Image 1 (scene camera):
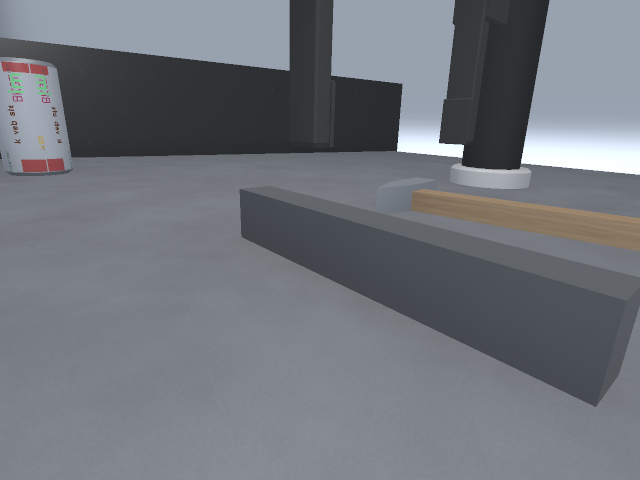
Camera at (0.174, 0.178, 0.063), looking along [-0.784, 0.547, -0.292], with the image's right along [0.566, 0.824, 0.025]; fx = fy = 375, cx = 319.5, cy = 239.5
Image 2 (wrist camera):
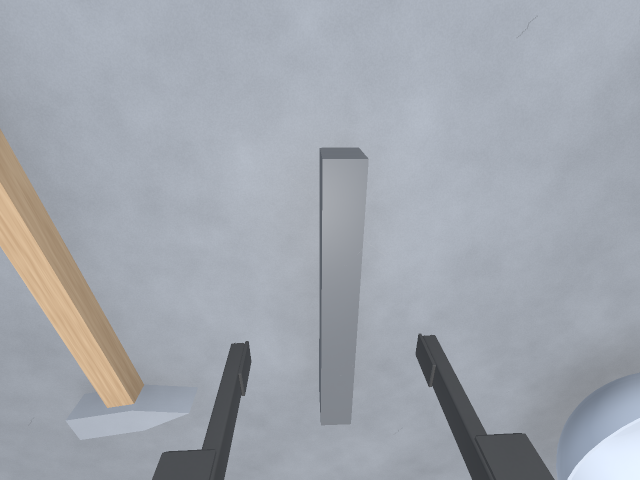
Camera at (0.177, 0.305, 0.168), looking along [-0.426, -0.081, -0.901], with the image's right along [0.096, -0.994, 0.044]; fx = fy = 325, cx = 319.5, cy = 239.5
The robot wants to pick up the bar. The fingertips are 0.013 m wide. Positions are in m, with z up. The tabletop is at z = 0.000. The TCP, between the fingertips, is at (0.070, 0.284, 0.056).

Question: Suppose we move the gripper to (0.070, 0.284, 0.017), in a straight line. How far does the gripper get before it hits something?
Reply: All the way
